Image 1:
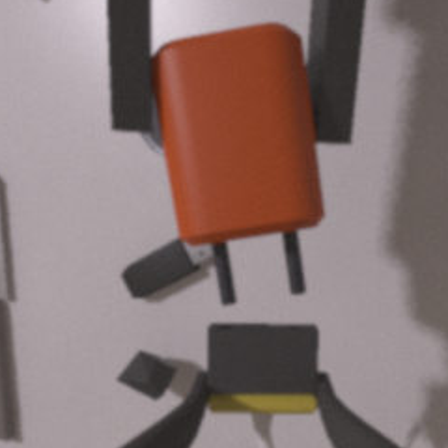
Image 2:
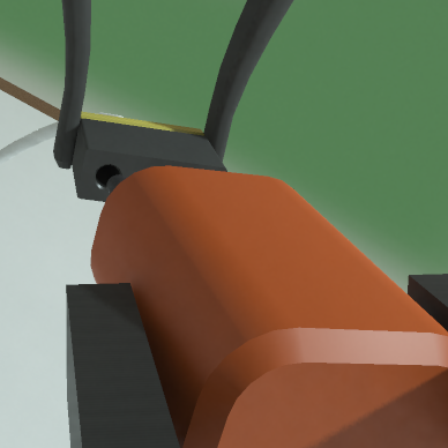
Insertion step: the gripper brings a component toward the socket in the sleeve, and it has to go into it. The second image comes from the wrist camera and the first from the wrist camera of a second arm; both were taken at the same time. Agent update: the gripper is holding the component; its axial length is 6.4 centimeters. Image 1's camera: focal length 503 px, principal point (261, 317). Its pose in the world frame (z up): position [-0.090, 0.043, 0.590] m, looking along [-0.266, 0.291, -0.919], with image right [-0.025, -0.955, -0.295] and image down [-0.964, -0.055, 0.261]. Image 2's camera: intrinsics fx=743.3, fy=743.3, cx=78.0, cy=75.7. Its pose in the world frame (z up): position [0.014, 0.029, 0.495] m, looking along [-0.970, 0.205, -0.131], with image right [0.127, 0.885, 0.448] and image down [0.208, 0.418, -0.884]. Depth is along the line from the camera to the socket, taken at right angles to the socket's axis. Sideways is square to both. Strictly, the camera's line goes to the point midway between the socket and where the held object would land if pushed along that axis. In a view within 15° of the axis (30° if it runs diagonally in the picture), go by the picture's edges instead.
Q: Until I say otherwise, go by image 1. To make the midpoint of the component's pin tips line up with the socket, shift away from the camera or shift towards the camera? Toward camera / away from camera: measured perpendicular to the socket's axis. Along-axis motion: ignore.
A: Away
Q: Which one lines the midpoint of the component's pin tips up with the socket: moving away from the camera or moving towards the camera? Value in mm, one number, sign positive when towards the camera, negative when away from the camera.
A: -2.9
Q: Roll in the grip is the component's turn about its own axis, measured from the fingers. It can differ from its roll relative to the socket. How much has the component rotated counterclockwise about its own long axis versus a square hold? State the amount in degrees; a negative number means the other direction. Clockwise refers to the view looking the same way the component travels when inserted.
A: -12
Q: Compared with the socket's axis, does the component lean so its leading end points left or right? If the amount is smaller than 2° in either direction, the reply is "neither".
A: Right
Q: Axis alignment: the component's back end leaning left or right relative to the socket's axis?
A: Left
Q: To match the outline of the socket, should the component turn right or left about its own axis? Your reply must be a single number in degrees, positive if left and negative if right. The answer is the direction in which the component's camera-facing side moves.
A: -2
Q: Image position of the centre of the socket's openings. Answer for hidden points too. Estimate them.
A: (262, 327)
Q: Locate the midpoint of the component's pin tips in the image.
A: (263, 299)
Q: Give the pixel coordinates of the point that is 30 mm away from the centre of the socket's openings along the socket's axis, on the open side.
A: (263, 217)
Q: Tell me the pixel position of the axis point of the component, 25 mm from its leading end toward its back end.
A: (249, 206)
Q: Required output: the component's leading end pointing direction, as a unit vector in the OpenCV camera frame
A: [0.15, 0.97, 0.16]
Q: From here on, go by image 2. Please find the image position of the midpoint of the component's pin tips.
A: (161, 187)
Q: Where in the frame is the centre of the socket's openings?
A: (152, 183)
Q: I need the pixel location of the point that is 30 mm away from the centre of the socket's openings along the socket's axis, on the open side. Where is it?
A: (182, 260)
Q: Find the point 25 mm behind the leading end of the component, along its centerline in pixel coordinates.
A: (212, 256)
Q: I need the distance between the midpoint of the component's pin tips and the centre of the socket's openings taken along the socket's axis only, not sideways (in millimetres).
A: 8.2 mm
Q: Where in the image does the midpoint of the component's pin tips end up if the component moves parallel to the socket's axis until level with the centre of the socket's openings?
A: (154, 170)
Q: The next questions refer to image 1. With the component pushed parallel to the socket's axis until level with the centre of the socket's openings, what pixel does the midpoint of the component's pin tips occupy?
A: (263, 328)
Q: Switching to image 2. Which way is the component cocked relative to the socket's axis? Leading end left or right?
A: Left
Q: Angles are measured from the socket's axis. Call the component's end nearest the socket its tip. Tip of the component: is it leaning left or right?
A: Left.
